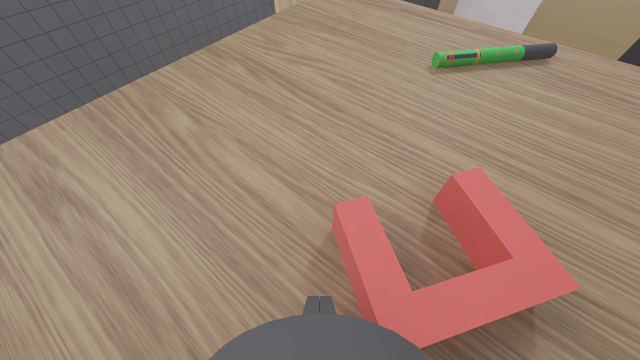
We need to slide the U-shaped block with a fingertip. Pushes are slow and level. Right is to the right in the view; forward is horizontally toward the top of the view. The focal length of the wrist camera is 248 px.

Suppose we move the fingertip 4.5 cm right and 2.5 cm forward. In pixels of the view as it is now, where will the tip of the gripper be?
(397, 257)

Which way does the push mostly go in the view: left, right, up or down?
right

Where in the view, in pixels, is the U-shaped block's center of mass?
(441, 264)

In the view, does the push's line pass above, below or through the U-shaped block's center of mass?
Above it

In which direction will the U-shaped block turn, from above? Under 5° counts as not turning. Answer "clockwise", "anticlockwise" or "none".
clockwise
